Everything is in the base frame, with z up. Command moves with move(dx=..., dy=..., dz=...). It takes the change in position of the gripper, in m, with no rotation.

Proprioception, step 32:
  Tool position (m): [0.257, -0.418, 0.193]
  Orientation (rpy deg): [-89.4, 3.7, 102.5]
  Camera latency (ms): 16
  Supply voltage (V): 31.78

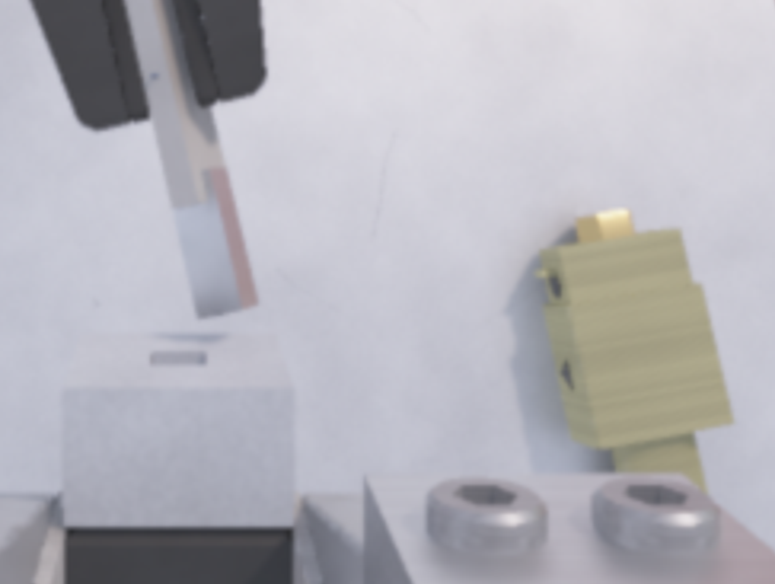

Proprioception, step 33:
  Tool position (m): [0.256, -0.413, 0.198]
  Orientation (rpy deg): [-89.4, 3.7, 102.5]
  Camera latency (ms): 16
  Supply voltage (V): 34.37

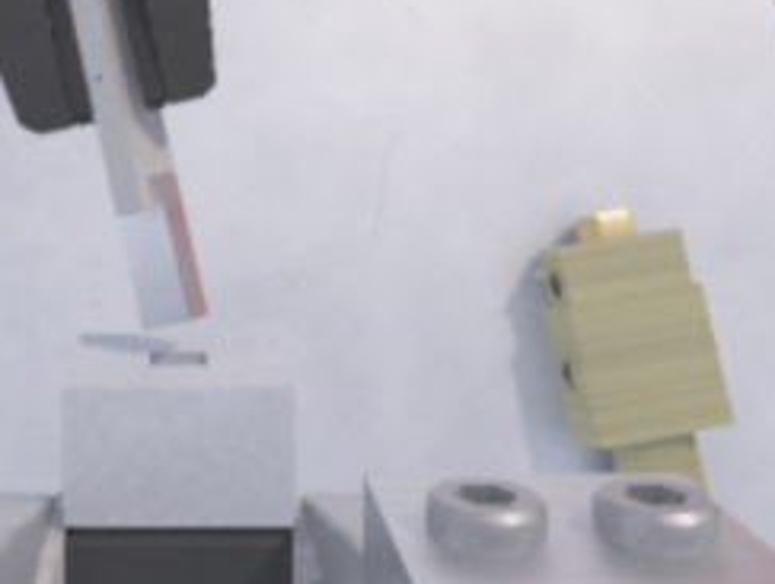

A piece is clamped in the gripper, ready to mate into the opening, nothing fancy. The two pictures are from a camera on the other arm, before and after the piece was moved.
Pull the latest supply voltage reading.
34.37 V
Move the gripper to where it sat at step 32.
move(dx=0.001, dy=-0.005, dz=-0.005)
